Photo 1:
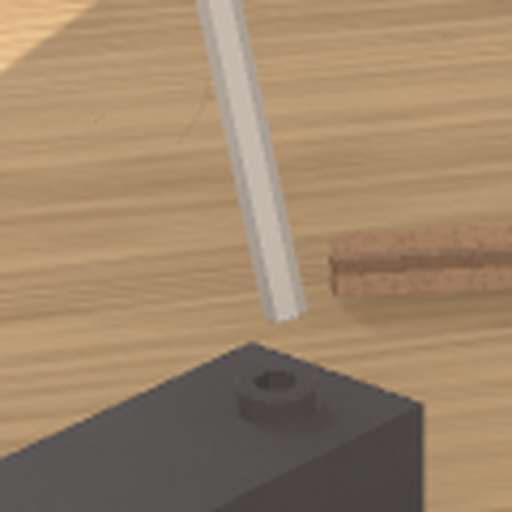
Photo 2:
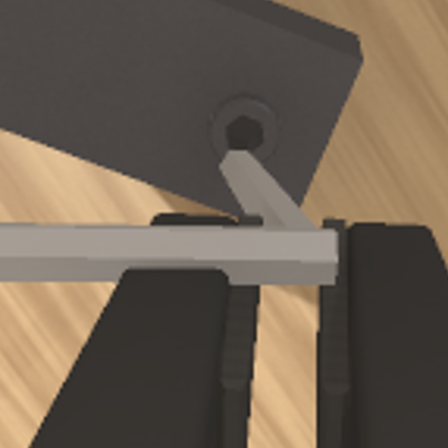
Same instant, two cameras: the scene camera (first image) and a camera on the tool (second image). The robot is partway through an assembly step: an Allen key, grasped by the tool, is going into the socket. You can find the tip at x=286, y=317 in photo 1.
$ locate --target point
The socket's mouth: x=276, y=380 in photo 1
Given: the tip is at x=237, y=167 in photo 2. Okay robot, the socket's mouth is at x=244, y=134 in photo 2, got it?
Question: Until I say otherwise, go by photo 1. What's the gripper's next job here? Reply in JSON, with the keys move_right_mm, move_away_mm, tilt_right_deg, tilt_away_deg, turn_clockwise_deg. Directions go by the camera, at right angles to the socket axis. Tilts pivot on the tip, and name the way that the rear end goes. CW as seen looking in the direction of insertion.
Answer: {"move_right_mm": -1.2, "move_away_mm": 1.2, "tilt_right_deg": 10, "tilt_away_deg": -10, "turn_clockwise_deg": 20}
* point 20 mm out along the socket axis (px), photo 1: x=271, y=205
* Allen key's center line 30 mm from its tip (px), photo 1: x=227, y=40
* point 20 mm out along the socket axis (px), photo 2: x=241, y=187
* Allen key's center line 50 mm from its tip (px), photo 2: x=276, y=219
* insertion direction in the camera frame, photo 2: [-0.01, -0.34, 0.94]
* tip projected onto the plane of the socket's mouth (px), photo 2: x=239, y=147
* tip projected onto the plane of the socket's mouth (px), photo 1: x=288, y=385
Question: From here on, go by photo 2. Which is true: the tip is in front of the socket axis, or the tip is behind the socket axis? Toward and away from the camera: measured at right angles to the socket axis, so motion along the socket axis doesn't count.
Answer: behind
